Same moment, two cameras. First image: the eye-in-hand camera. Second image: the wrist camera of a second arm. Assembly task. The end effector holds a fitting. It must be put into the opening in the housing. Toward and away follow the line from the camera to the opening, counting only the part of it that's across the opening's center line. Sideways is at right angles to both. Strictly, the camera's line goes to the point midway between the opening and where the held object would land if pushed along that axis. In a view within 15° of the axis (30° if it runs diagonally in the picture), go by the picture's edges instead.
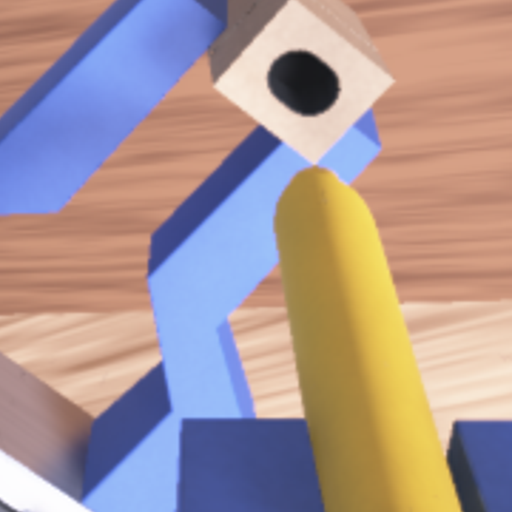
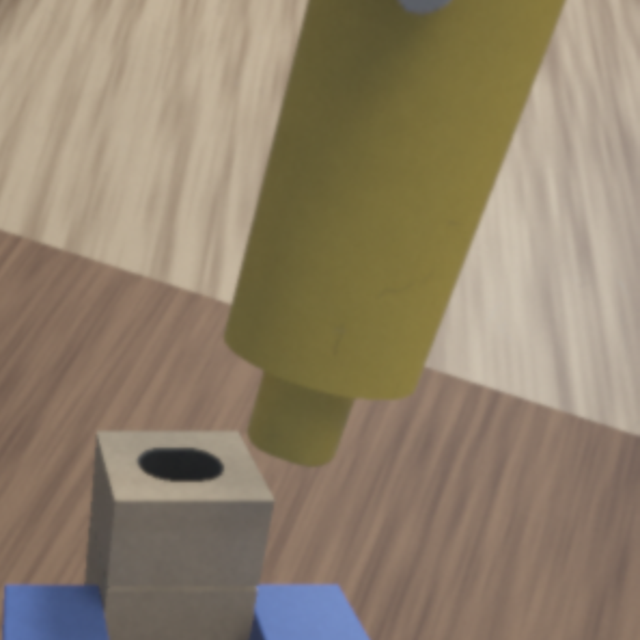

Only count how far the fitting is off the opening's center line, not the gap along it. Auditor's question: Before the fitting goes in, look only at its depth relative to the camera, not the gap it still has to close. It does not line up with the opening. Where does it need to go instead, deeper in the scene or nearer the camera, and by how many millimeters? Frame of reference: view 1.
Nearer the camera, 8.7 mm

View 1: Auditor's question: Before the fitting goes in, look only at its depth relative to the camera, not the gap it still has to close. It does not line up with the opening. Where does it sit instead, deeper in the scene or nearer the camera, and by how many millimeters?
Deeper in the scene, 8.7 mm

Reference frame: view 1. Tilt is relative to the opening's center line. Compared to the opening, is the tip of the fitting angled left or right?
Right.

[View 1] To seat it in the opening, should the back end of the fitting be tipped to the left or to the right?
right

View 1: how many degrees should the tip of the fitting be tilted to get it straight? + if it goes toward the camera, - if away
-6°

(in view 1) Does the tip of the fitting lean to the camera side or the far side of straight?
It leans to the camera side, by 6°.

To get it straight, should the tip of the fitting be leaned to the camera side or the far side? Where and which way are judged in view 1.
Lean it 6° to the far side.

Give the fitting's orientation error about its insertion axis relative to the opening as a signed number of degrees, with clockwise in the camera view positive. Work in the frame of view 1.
30°

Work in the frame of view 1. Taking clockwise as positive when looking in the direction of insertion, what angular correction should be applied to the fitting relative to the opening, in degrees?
-30°

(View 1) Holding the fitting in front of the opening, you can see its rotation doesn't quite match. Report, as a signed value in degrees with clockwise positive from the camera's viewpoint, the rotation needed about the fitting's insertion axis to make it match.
-30 degrees
